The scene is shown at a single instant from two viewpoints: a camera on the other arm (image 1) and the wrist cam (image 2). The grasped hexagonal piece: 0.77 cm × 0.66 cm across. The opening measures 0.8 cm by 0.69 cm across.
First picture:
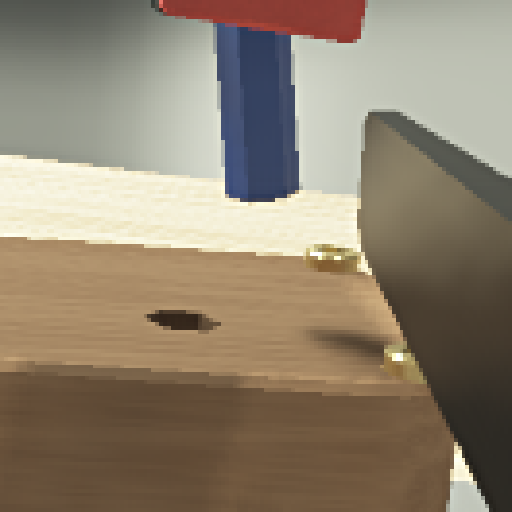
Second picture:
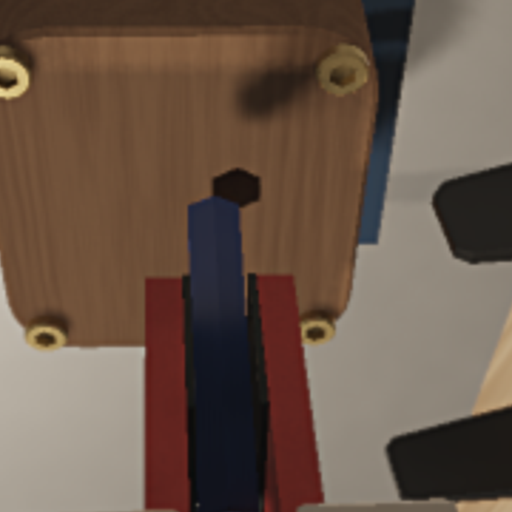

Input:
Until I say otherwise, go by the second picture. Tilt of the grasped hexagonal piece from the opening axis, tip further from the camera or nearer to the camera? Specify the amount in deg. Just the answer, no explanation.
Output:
Nearer, 9 deg
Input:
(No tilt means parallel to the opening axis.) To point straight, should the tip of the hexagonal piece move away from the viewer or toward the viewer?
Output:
away
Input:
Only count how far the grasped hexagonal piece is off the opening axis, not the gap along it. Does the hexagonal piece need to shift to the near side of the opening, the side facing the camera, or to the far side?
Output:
far
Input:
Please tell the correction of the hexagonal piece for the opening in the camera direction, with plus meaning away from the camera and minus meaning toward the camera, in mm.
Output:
+7.7 mm
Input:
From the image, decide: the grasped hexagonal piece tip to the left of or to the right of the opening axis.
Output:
Left
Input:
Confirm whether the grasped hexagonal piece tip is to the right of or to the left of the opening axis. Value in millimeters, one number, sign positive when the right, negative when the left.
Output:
-3.4
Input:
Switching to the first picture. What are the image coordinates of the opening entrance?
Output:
[183, 320]
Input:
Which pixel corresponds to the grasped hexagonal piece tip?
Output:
[263, 195]
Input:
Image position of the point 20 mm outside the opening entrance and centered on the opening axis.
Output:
[201, 126]
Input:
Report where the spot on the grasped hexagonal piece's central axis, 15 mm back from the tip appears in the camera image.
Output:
[253, 50]
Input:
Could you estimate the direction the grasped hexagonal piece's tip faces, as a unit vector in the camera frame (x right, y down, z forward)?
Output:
[0.09, 0.98, 0.18]
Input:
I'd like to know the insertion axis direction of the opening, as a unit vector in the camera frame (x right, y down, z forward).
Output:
[-0.07, 0.98, 0.17]
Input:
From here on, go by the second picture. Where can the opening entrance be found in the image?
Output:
[236, 189]
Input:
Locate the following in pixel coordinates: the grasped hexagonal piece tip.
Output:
[213, 212]
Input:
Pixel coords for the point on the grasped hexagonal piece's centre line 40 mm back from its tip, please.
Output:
[227, 500]
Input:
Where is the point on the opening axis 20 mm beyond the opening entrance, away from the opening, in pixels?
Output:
[244, 292]
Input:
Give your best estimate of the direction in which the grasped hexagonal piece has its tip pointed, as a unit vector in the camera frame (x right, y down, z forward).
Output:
[-0.06, -0.84, 0.54]
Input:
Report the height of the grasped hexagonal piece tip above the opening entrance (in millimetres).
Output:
12.7 mm
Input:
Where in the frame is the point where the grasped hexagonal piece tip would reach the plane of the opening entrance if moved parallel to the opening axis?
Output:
[210, 148]
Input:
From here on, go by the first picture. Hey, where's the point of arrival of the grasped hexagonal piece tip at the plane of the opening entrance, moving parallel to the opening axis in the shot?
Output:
[251, 315]
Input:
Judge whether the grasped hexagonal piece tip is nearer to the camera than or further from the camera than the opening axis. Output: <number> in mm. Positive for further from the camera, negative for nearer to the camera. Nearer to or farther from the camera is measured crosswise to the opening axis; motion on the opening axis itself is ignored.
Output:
+4.8
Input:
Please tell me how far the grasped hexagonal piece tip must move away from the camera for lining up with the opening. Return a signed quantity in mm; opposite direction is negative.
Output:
-4.8
